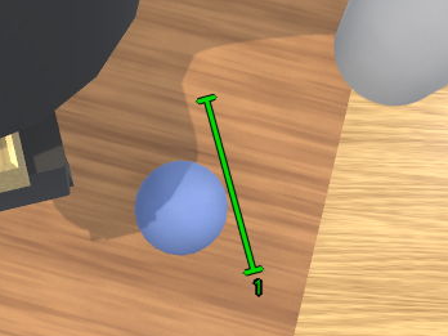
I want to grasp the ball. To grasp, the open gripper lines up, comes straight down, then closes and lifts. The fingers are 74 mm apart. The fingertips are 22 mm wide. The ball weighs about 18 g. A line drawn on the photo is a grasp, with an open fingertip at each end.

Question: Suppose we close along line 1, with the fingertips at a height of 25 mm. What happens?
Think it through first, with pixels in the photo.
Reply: Open fingertips: (206, 99) and (253, 270)
Way in: clear.
The fingers overlap it by 11 mm from their tips.
They meet a corner or a slope.
That's too steep for friction to hold.
Answer: It slips out of the fingers as they lift.
